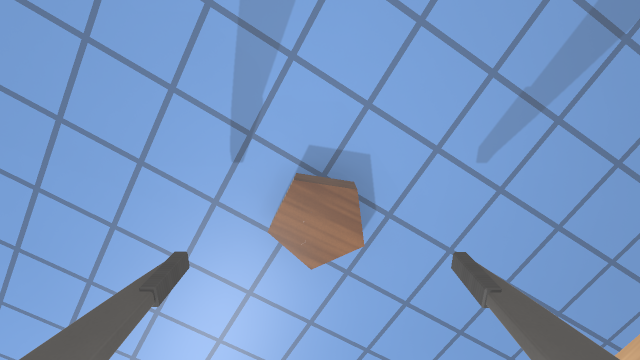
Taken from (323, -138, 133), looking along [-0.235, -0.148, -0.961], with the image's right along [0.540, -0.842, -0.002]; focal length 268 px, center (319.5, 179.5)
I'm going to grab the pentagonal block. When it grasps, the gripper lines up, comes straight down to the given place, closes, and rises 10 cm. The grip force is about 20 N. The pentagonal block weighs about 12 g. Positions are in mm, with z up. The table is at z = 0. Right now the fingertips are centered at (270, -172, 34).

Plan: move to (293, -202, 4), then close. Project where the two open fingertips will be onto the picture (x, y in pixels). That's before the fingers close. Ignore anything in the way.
(286, 221) and (497, 222)

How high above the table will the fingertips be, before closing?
4 mm

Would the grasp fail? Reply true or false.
true

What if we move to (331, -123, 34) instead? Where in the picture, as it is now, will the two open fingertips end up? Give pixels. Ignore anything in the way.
(131, 57) and (457, 57)

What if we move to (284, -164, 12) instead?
(206, 204) and (435, 204)

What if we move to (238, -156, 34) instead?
(124, 295) and (375, 296)

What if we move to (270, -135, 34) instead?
(103, 214) and (379, 215)

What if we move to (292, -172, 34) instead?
(213, 217) and (488, 218)

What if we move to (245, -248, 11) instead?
(311, 333) and (506, 333)
